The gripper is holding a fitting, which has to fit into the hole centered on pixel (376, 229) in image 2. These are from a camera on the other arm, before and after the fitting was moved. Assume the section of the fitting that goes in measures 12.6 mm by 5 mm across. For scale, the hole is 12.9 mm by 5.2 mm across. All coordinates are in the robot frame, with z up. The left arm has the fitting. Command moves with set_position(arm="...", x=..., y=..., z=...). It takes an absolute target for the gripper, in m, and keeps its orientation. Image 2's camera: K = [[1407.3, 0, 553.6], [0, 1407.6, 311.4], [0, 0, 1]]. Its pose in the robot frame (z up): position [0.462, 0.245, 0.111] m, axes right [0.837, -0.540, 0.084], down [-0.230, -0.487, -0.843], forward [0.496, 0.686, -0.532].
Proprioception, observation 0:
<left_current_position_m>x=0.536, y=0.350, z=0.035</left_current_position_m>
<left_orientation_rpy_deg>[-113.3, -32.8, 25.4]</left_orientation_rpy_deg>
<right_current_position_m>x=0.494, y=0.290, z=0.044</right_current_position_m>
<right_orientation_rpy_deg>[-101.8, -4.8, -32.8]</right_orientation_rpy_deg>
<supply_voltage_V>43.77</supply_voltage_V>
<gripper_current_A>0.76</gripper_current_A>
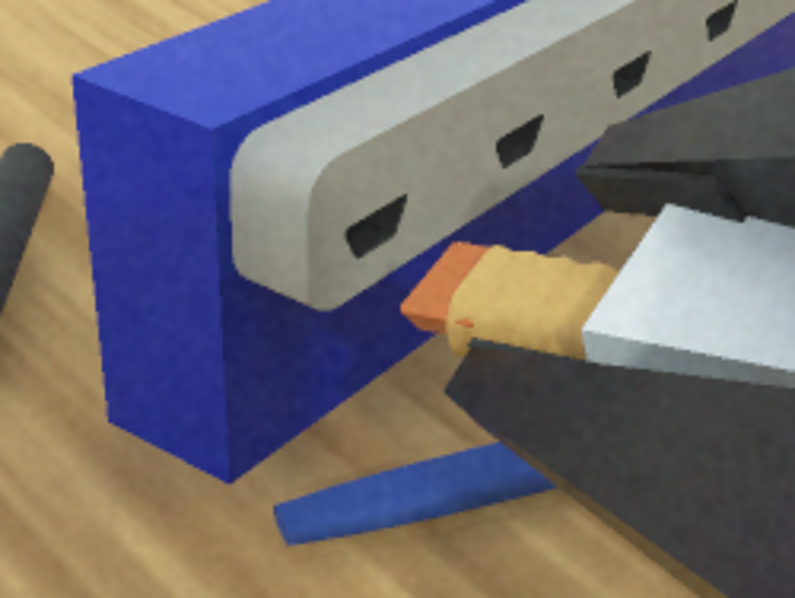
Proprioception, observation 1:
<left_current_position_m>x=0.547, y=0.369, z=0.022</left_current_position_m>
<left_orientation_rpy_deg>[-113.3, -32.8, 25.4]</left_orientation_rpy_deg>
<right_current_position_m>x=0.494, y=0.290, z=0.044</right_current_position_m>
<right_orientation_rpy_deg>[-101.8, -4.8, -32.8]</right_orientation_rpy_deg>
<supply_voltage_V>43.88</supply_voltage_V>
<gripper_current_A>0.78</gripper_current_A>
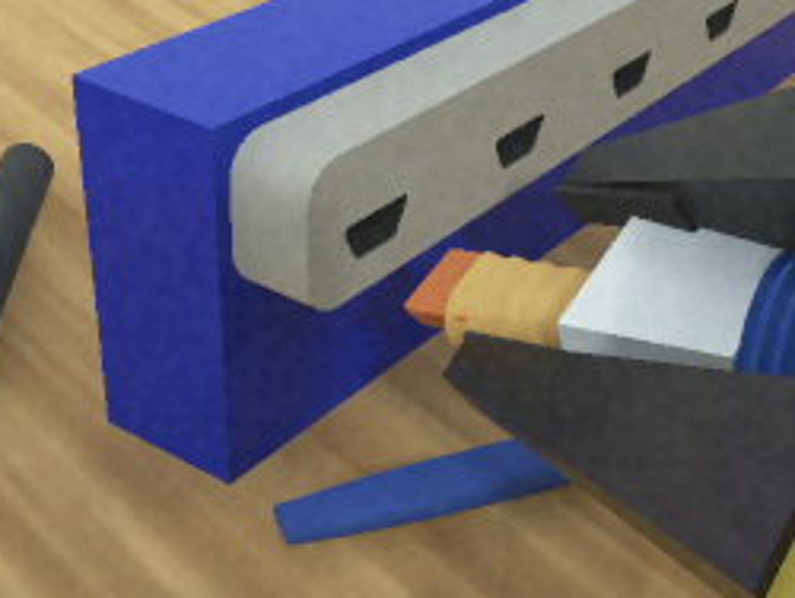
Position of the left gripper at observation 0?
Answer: x=0.536, y=0.350, z=0.035

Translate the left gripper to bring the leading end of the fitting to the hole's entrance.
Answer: set_position(arm="left", x=0.546, y=0.383, z=0.024)
